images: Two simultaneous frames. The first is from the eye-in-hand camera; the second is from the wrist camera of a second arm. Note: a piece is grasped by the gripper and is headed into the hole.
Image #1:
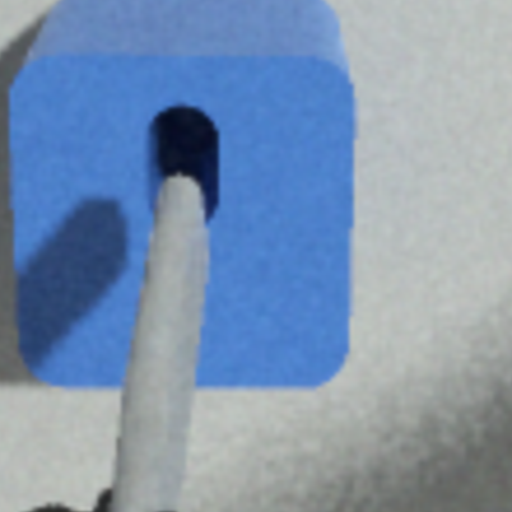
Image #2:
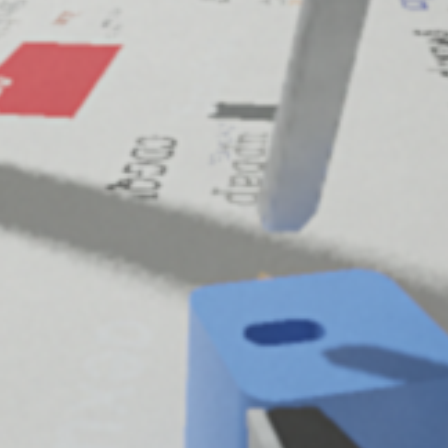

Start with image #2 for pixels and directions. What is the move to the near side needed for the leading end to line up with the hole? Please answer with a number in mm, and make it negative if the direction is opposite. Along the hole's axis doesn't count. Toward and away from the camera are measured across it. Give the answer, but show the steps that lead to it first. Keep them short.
Image #2: leading end at [282, 229], hole at [284, 332]
Image #1: leading end at [185, 209], hole at [182, 168]
Let g be the gap along the axis, d the offset away from image #2's camera, and s the offset to the right in image #2
s ≈ -1.9 mm
In image #2 it looks 18.9 mm out along the axis: 0.86 g + 0.51 d = 18.9
In image #1 it looks 0.9 mm across the axis (right is positive): 0.96 d - 0.27 s = 0.9
Solving: g = 21.7 mm, d = 0.4 mm
So: 0.4
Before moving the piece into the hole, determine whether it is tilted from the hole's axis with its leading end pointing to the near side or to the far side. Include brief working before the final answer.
Leading end at [282, 229]
30 mm back along its center line: [319, 72]
If it were straight, that would be at [293, 70]
The difference has a component of 1.3 px to the far side
At about 1.59 px/mm, that's 1.3 / 1.59 = 0.8 mm
Its tail end leans asin(0.8 / 30) = 2° that way, so its leading end points to the near side
So: Near side
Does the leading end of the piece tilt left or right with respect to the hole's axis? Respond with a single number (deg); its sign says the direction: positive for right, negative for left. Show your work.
Leading end at [282, 229]
30 mm back along its center line: [319, 72]
If it were straight, that would be at [293, 70]
The difference has a component of 25.3 px right
At about 5.94 px/mm, that's 25.3 / 5.94 = 4.3 mm
Its tail end leans asin(4.3 / 30) = 8° that way, so its leading end points left
So: -8
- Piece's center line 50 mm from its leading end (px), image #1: [150, 455]
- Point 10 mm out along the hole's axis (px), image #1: [179, 192]
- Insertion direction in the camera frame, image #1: [0.02, -0.33, 0.94]
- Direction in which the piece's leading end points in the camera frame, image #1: [0.05, -0.46, 0.89]
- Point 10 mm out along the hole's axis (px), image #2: [288, 286]
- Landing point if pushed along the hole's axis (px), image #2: [274, 330]
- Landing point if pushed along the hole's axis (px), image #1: [191, 156]
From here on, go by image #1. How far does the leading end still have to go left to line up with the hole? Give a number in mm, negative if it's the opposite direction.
1.0
